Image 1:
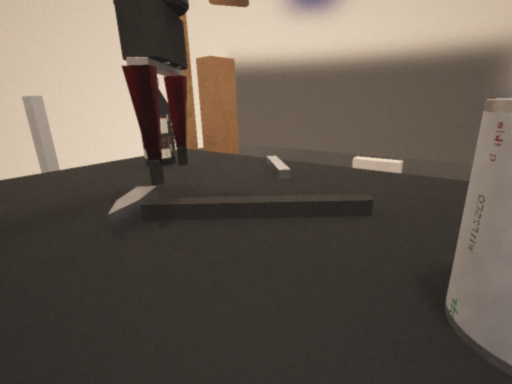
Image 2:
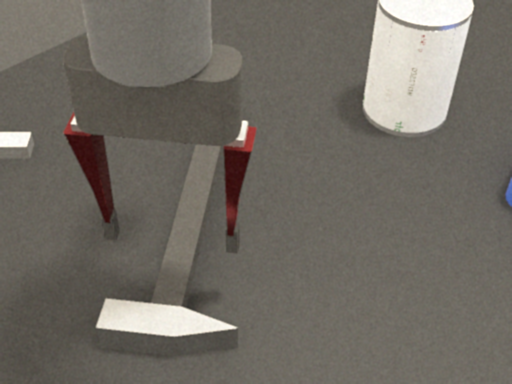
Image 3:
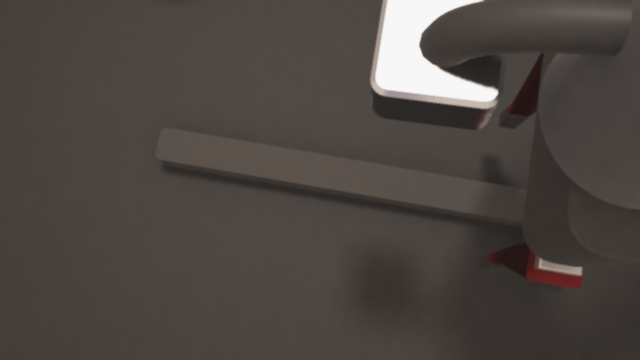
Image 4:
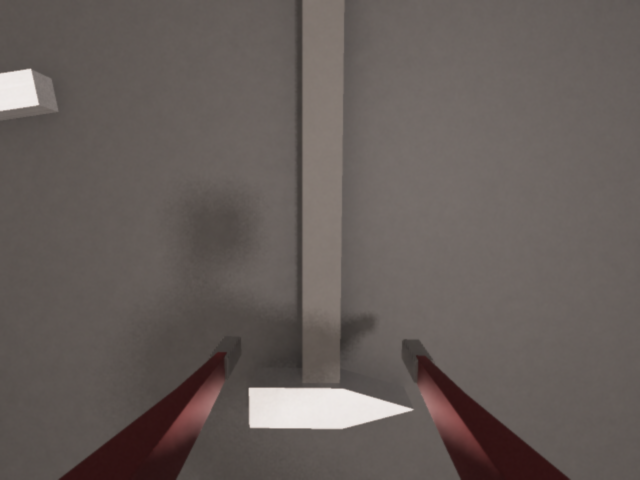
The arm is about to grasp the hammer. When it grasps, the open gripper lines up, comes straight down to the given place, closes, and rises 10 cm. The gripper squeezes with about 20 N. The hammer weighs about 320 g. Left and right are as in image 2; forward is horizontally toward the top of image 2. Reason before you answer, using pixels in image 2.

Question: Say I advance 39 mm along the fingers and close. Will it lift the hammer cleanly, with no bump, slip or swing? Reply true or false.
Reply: Open fingertips: (125, 273) and (227, 284)
Their height above the table: 8 mm
Way in: clear.
The fingers overlap it by 9 mm from their tips.
Width at the pads: 20 mm
Once gripped, the pads press on it head-on.
Weight: about 320 g
Center of mass: (164, 305), 26 mm horizontally from the middle of where it's gripped
The pads can hold that.
Answer: true
